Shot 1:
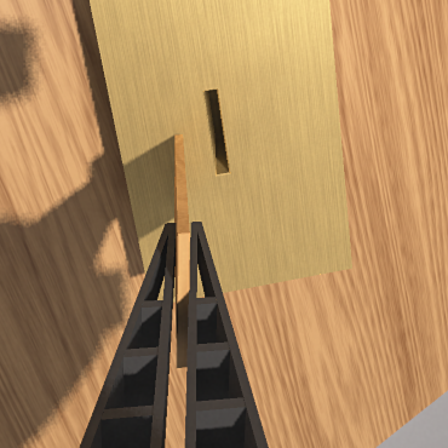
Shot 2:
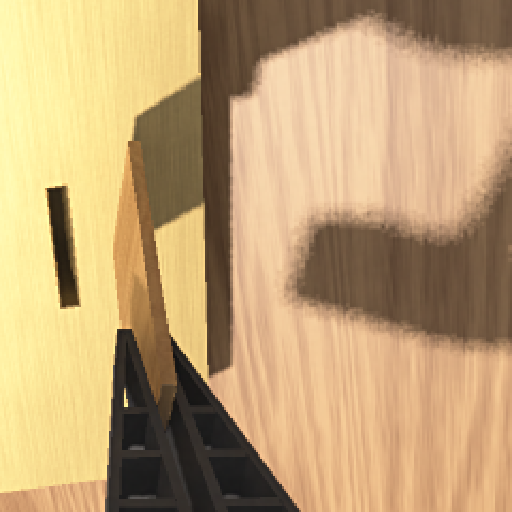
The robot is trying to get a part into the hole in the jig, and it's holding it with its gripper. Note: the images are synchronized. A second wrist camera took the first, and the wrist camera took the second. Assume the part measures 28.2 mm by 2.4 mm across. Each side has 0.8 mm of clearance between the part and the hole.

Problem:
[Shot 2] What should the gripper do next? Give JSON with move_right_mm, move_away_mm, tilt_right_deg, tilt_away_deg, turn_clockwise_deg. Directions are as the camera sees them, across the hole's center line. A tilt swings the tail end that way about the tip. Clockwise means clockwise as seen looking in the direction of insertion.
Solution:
{"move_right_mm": -15.4, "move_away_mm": 9.6, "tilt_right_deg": 6, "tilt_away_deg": -11, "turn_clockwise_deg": -9}
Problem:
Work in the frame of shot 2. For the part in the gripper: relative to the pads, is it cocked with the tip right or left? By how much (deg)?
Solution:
3° right
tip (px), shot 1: [178, 178]
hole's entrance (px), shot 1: [216, 133]
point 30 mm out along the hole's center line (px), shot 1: [219, 190]
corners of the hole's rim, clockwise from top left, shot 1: [203, 91], [216, 89], [229, 173], [216, 175]
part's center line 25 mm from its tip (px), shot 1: [179, 213]
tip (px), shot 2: [125, 197]
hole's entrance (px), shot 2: [64, 249]
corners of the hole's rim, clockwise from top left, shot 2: [47, 189], [66, 186], [79, 305], [61, 308]
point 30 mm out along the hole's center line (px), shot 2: [79, 322]
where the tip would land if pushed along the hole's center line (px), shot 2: [123, 191]
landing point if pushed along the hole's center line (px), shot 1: [178, 172]
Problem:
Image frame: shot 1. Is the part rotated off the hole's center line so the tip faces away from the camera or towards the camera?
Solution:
away
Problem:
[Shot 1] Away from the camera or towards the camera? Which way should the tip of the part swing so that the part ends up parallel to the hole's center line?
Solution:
towards
